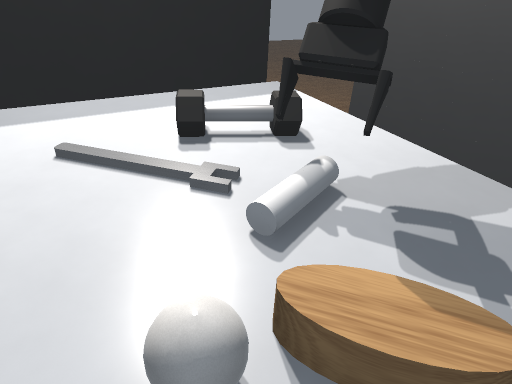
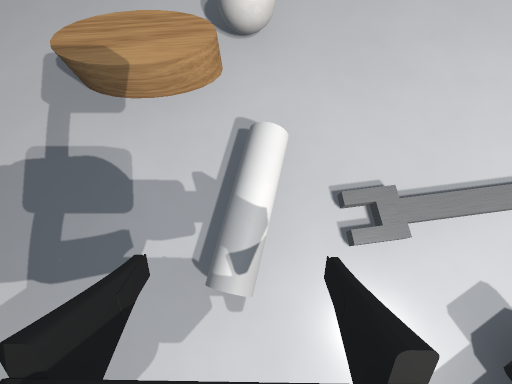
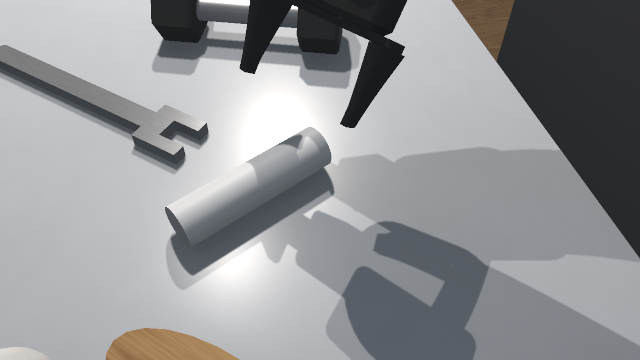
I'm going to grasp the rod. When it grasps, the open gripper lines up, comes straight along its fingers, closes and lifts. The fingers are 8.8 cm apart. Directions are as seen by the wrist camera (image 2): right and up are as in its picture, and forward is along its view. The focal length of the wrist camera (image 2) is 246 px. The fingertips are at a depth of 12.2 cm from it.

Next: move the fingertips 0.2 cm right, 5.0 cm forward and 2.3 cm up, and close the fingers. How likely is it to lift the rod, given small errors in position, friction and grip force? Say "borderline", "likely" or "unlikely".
unlikely

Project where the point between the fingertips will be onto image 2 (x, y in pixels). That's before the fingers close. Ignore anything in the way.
(245, 211)
